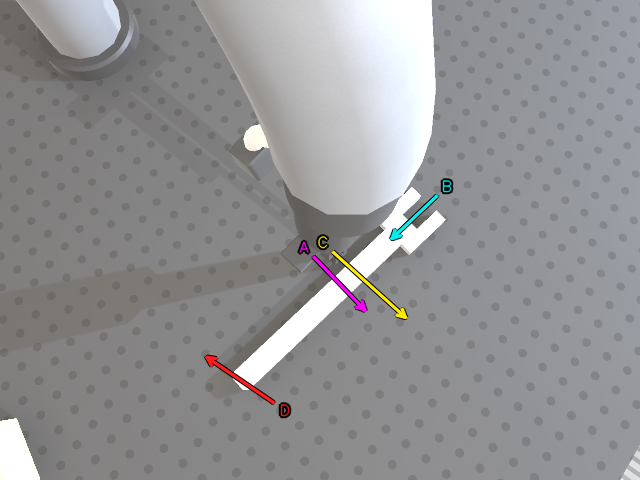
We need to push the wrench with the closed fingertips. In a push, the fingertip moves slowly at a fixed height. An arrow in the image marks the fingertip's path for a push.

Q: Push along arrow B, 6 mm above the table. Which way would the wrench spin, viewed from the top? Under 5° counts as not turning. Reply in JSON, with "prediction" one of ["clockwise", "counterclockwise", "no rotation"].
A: {"prediction": "no rotation"}
